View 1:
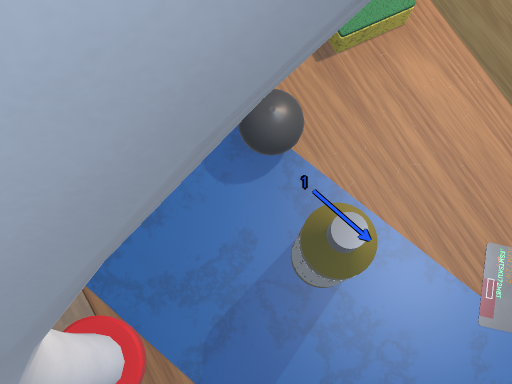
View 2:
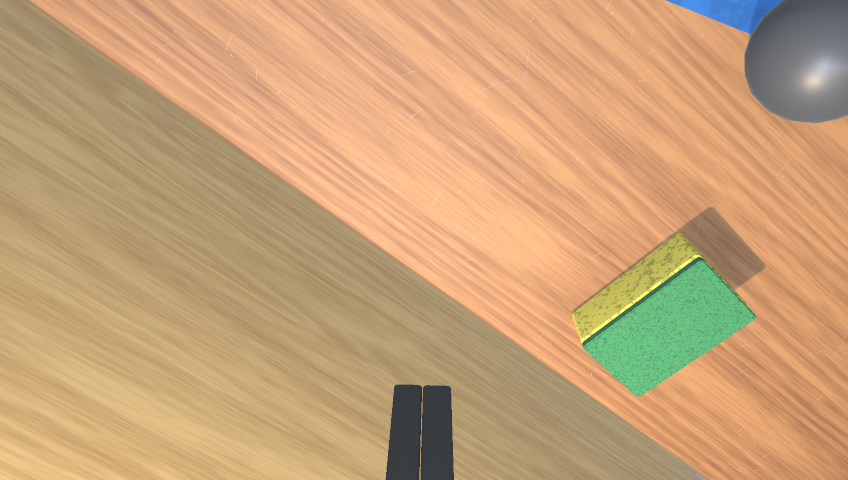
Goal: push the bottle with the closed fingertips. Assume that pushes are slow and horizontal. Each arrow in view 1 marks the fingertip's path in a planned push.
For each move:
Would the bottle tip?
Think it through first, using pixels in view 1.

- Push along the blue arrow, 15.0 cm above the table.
Center of mass: (330, 247)
Path: (314, 191) to (368, 239)
The push is 15.0 cm up, and the edge of the base is 3.2 cm past the center of mass.
Tipping takes table friction over about 0.2, and most tables have more.
Answer: Yes
